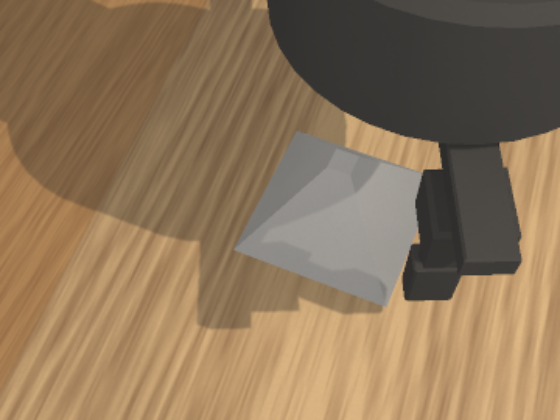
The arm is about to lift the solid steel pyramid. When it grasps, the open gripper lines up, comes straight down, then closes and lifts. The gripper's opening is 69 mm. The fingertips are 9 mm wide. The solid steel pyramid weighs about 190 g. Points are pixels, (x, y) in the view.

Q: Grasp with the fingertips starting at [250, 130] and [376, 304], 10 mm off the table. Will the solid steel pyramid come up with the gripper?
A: No.
